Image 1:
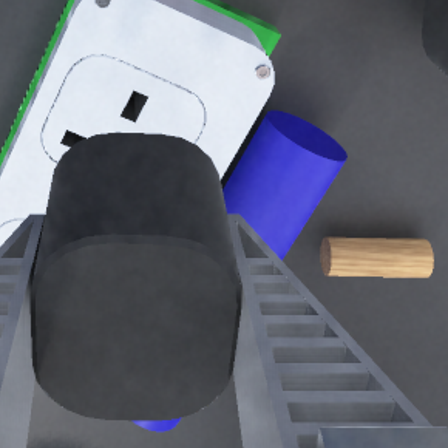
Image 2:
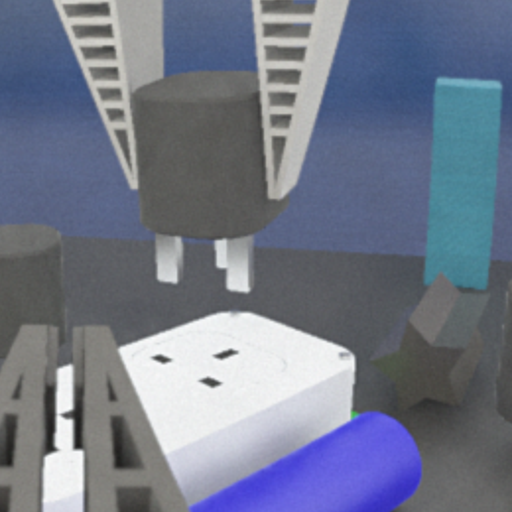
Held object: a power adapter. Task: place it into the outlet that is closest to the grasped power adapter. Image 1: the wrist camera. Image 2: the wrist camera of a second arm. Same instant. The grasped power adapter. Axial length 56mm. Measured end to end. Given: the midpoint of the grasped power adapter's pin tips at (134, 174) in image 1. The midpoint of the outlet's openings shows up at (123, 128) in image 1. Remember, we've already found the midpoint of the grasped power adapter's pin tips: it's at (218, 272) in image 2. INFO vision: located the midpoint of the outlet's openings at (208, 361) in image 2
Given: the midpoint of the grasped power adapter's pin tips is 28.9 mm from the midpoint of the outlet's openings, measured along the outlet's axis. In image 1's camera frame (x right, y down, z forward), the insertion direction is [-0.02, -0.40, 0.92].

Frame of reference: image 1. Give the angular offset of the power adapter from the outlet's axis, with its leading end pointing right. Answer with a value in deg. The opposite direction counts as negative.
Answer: 1
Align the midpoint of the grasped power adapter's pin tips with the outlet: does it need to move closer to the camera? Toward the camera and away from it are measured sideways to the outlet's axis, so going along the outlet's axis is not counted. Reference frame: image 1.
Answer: no
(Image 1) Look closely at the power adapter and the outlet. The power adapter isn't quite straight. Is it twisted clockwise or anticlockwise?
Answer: anticlockwise
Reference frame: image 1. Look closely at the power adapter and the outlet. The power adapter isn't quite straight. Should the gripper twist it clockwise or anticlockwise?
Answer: clockwise
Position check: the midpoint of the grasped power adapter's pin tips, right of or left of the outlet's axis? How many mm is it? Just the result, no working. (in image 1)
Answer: 2.7 mm right
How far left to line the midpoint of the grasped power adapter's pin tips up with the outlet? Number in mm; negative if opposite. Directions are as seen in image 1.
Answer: 2.7
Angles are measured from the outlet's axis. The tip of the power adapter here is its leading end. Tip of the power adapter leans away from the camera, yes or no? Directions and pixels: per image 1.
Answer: No
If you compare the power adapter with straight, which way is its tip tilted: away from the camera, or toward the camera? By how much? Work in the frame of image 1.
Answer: Toward the camera, 3 degrees
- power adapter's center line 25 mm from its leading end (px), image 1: (134, 234)
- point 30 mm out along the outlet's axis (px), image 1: (123, 179)
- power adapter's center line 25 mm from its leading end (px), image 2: (215, 191)
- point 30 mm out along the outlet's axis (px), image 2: (208, 268)
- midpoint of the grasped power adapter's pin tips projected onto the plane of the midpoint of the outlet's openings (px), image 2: (217, 361)
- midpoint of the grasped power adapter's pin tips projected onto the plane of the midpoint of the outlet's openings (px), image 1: (132, 125)
